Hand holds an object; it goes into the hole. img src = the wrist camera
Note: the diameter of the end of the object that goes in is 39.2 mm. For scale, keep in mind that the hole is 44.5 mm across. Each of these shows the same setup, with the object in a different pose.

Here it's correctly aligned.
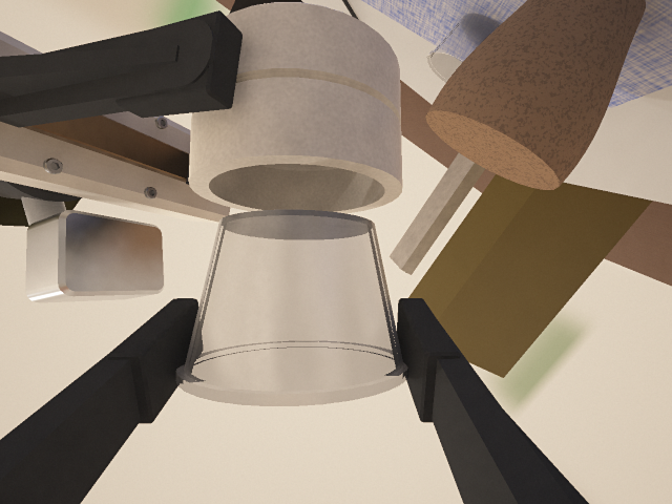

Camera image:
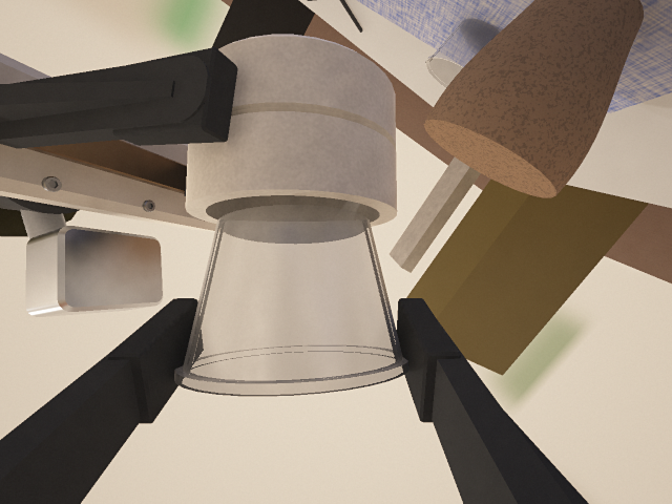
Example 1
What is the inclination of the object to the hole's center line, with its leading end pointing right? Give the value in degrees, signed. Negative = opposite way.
-1.1
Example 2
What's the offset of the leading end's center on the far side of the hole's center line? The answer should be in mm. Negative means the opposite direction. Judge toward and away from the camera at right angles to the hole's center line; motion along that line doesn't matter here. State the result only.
0.0

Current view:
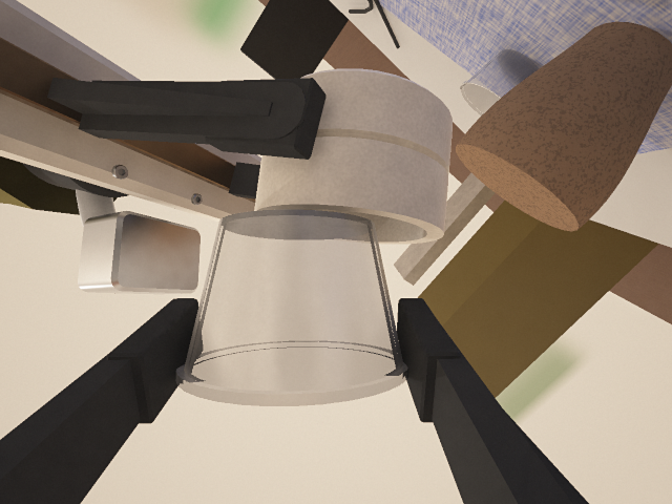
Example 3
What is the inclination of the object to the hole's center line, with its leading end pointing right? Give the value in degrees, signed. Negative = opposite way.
-6.4
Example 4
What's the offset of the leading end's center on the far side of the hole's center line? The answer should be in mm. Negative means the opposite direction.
-8.9

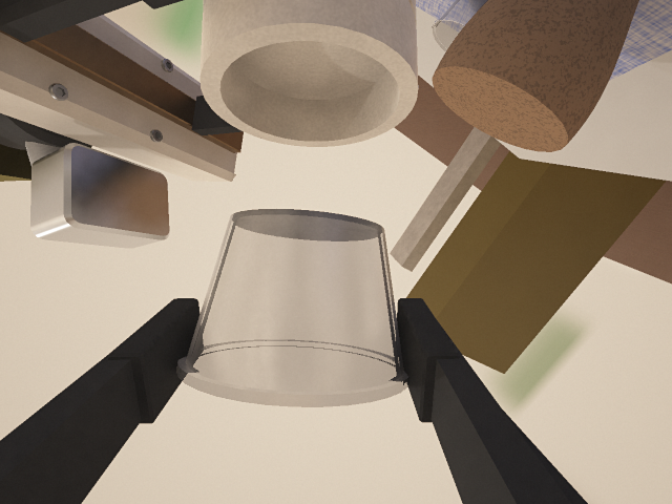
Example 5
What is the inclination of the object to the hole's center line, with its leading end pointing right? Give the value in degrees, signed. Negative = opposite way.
3.9
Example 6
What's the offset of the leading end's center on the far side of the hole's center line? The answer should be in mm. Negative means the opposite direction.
4.2

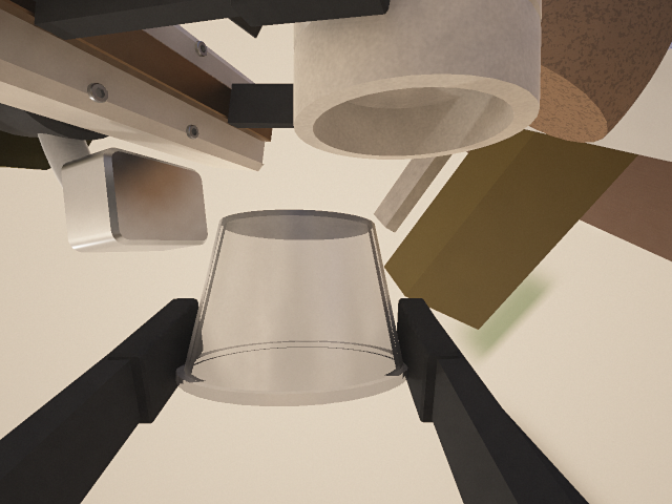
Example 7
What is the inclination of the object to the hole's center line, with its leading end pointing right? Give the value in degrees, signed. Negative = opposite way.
-0.6
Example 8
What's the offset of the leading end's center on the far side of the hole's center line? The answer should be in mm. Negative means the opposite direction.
6.3
